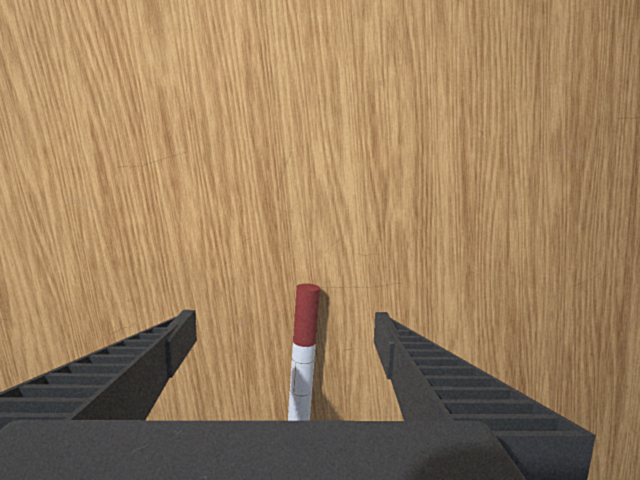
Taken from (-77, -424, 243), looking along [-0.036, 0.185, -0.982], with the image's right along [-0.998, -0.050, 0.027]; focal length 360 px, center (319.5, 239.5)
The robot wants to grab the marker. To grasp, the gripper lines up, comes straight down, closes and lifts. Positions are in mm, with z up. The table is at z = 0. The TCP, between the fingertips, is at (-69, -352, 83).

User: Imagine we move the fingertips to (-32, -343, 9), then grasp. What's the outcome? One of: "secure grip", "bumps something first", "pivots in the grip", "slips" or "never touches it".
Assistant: bumps something first
